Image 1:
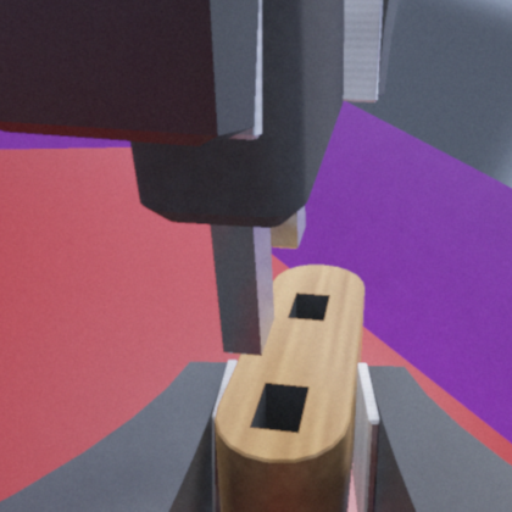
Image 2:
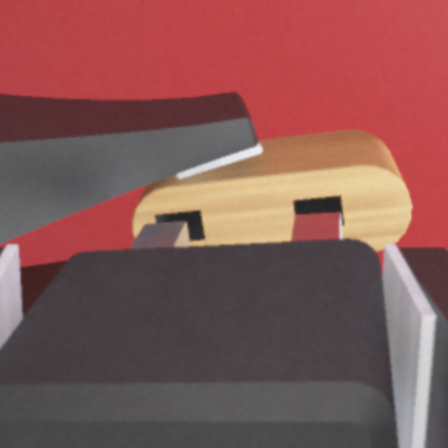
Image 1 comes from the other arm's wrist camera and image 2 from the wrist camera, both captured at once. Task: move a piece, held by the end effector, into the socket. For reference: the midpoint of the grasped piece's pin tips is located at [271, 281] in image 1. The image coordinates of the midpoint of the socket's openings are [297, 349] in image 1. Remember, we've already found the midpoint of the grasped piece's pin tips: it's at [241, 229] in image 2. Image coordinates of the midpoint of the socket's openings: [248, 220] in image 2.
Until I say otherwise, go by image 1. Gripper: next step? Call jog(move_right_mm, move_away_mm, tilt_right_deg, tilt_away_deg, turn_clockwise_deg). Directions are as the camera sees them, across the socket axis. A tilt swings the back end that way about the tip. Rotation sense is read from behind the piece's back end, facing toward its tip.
jog(3.1, -0.4, 1, 5, 0)

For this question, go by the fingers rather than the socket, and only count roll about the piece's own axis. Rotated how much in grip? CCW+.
+9°

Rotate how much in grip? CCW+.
-9°
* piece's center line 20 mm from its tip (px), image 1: [263, 124]
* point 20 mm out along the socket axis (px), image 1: [296, 202]
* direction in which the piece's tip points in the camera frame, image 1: [0.02, 0.90, 0.43]
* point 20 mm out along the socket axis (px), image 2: [243, 287]
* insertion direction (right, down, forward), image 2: [0.08, -0.22, 0.97]
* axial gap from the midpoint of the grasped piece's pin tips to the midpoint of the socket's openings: 9.6 mm
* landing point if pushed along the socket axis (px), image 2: [244, 201]
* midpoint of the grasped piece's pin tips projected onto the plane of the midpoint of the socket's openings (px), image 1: [273, 347]

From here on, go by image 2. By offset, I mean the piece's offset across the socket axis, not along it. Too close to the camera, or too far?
Too close.

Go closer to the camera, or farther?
Farther.

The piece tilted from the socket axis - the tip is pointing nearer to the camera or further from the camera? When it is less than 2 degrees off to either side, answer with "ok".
ok
